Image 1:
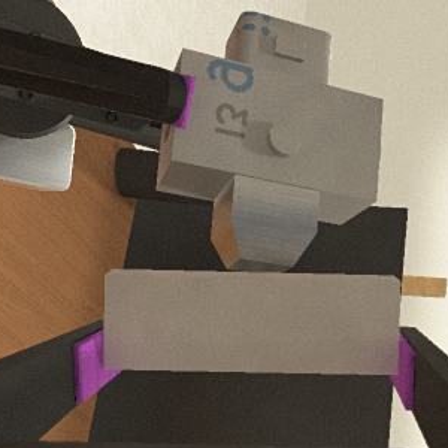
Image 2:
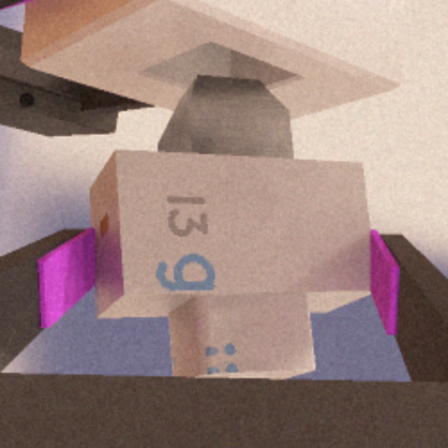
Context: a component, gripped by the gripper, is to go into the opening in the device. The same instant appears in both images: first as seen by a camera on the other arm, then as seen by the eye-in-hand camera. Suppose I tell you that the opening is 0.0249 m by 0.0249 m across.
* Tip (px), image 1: [259, 268]
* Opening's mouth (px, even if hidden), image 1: [259, 281]
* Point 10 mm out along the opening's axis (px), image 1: [260, 242]
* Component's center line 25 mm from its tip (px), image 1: [266, 175]
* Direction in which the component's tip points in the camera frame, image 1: [-0.07, 0.99, -0.11]
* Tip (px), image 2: [218, 90]
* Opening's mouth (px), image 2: [220, 75]
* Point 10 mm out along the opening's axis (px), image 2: [218, 119]
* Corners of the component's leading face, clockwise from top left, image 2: [198, 74], [259, 80], [236, 105], [178, 101]
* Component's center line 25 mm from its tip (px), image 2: [227, 200]
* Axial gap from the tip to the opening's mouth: 3.4 mm
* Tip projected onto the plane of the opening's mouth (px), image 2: [219, 75]
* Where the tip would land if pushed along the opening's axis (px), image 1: [259, 281]
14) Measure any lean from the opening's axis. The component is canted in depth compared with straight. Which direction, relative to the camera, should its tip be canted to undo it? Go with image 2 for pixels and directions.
Toward the camera
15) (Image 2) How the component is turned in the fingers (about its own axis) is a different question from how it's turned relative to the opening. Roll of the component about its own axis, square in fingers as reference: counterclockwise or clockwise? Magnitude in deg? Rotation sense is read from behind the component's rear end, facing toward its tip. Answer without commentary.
24° clockwise
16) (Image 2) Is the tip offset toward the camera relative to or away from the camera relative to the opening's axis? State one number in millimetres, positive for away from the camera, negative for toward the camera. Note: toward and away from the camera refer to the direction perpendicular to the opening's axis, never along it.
+0.2
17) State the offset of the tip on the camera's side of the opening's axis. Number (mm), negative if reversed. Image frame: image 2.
-0.2
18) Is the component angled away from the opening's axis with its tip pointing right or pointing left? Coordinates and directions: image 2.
Left
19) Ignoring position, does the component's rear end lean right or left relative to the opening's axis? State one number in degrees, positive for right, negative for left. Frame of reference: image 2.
+8
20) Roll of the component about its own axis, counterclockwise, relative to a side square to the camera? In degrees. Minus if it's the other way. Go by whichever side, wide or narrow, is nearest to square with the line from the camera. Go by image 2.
-22
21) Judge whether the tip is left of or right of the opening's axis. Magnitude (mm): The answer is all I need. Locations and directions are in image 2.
0.3 mm left
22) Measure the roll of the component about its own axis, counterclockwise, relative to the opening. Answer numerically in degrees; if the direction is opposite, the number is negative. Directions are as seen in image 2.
+19
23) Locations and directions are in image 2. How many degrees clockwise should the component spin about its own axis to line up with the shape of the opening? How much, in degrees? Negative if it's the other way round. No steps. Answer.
+19
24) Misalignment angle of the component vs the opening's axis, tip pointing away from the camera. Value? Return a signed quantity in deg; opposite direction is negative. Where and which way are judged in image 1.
-8
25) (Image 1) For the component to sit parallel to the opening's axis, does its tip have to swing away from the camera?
Yes
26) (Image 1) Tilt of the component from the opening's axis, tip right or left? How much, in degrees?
4° left
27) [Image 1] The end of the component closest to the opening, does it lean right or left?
It leans left.
